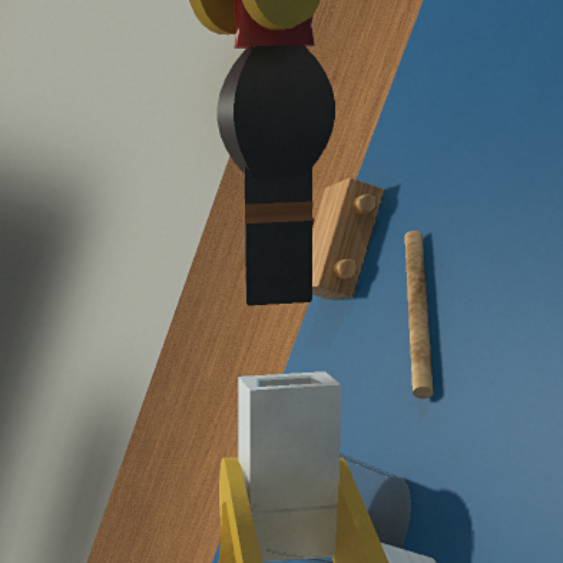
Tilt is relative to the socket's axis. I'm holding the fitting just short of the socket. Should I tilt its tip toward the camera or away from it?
Away from the camera.
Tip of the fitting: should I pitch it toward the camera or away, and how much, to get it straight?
Away, 1.9°
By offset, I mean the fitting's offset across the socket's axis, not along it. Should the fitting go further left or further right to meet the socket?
right
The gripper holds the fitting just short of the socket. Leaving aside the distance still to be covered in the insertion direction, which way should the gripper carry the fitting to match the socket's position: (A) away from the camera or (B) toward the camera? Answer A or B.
A
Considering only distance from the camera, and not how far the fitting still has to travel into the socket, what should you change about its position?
Move it farther from the camera
